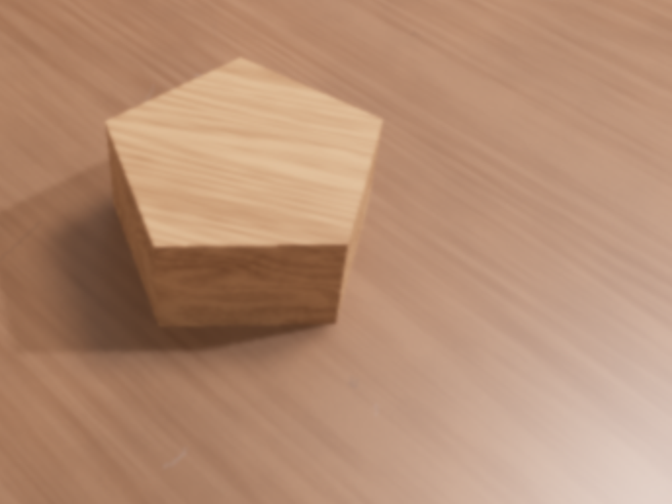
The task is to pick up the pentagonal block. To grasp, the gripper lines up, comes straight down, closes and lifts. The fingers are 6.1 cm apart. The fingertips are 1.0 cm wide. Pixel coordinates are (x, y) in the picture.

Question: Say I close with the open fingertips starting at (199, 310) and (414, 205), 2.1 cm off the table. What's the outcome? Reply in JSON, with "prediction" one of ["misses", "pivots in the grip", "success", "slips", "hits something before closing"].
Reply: {"prediction": "slips"}
